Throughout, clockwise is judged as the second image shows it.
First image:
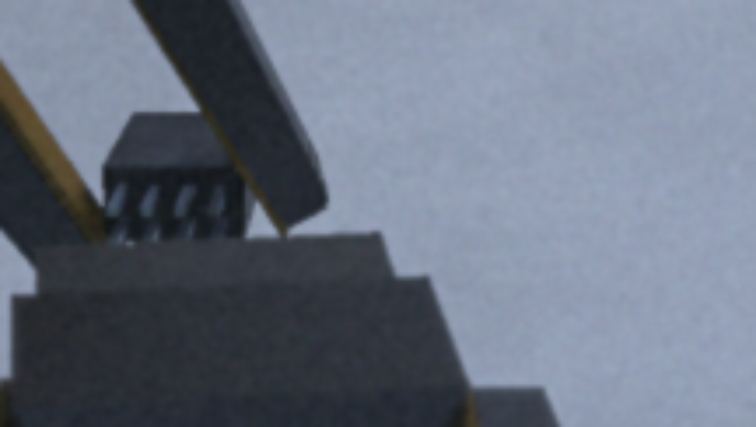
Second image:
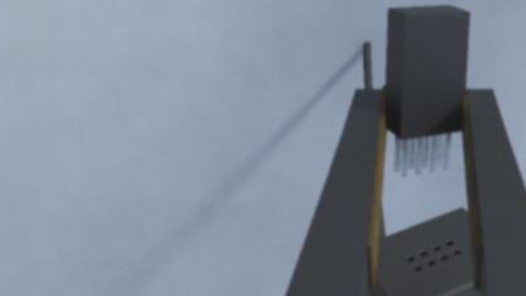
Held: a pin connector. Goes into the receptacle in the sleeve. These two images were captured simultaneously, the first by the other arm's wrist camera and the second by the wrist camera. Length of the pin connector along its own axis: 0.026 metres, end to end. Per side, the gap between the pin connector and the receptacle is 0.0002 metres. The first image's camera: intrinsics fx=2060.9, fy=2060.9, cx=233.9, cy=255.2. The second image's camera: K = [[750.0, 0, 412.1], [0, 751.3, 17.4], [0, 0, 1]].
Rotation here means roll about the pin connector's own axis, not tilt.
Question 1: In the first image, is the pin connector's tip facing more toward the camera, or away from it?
toward
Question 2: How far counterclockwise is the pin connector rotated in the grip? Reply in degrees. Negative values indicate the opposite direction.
28
